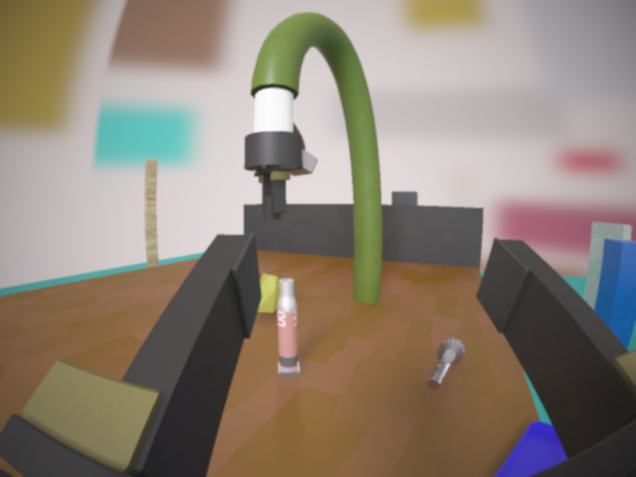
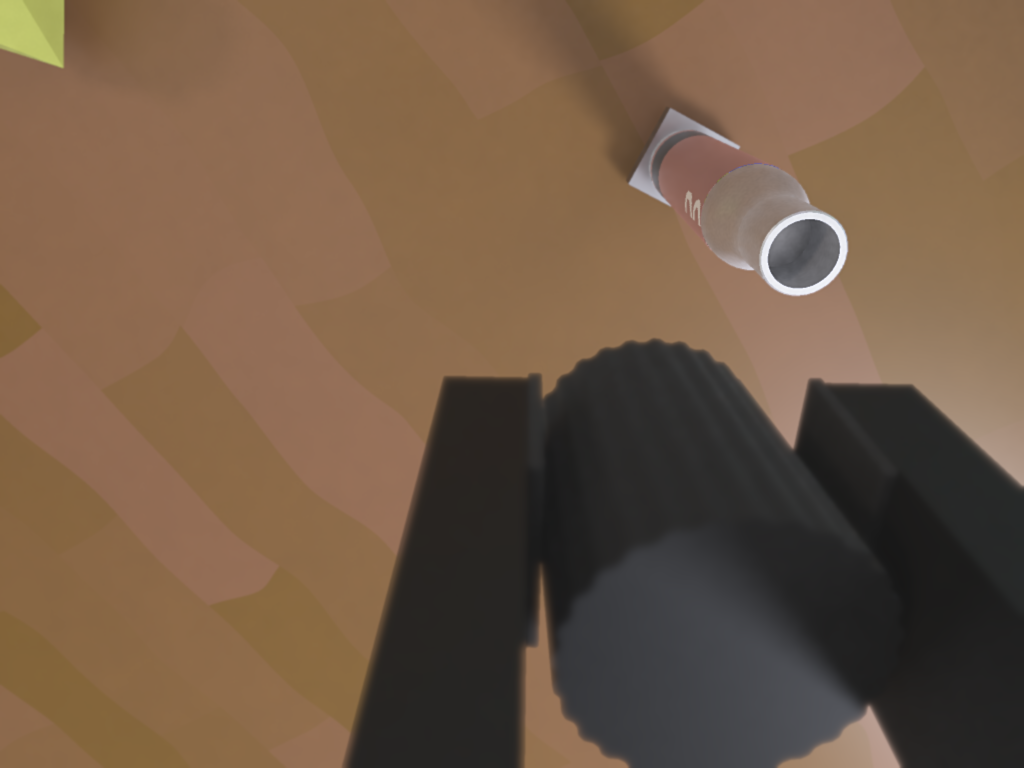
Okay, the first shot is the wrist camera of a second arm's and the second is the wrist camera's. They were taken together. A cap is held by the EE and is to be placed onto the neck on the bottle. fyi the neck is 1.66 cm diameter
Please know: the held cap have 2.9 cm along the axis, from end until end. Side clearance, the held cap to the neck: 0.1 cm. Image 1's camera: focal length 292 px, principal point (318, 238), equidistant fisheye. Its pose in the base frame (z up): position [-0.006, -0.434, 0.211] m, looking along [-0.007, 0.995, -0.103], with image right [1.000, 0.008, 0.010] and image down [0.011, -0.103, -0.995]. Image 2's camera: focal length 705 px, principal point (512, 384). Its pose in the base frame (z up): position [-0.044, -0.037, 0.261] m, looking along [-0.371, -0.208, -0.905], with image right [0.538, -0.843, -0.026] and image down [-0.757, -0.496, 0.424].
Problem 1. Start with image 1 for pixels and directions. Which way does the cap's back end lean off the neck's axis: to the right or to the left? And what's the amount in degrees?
right, 1.3 degrees
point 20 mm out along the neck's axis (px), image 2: (845, 285)
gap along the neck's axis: 71.4 mm
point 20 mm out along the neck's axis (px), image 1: (286, 263)
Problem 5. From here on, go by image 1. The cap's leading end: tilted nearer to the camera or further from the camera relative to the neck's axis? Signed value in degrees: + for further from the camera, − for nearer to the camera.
2.6
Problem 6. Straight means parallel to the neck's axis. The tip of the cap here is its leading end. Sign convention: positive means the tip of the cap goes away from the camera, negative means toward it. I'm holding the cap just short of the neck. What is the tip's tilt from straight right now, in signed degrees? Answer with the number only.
2.6
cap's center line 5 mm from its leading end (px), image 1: (272, 214)
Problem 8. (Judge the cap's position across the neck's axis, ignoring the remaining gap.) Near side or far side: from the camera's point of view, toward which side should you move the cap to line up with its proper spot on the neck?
Near side
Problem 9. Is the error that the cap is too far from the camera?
Yes
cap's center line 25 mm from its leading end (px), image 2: (710, 621)
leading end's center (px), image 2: (642, 443)
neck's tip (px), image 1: (286, 280)
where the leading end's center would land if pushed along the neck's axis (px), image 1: (272, 273)
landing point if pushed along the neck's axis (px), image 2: (590, 259)
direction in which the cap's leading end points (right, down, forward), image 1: [-0.04, 0.99, 0.15]
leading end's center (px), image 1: (271, 218)
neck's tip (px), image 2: (803, 254)
